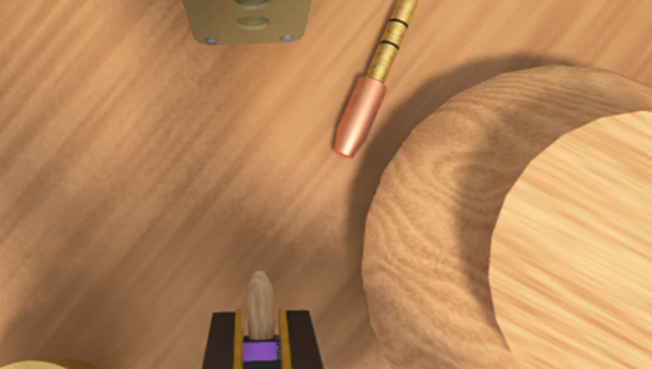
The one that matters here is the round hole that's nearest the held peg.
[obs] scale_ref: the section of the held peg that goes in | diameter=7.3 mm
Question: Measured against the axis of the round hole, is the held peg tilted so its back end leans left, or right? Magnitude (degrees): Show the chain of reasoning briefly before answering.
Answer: Tip at (259, 270)
20 mm back along its center line: (261, 341)
If it were straight, that would be at (261, 341)
The difference has a component of 0.2 px right
At about 3.53 px/mm, that's 0.2 / 3.53 = 0.1 mm
Its back end leans asin(0.1 / 20) = 0° that way
Answer: 0 degrees
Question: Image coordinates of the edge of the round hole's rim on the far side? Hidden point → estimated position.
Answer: (252, 28)
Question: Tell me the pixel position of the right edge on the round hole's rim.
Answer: (268, 22)
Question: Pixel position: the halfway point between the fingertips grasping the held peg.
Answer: (261, 323)
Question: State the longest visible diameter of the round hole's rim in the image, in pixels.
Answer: 31 px
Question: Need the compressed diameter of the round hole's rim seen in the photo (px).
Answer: 12 px
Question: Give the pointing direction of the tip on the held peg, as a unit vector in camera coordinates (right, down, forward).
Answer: [-0.03, -1.00, 0.04]
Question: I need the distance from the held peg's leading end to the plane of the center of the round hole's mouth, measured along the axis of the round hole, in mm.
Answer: 71.6 mm
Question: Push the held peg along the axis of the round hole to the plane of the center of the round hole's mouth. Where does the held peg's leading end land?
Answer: (252, 22)
